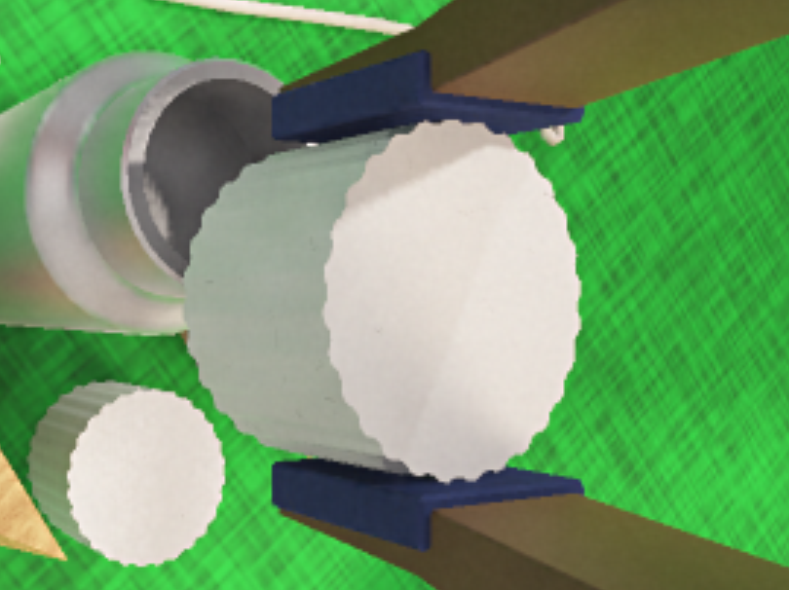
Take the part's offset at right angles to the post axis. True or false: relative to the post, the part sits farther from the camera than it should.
True

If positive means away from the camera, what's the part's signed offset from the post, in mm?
+4.4 mm

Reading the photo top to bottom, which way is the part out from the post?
Toward the bottom

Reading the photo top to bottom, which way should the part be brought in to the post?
Toward the top

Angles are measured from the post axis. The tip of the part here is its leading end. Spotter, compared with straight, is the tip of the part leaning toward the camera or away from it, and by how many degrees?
Toward the camera, 5°

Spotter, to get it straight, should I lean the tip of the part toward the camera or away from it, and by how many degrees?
Away from the camera, 5°

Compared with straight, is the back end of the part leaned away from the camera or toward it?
Away from the camera
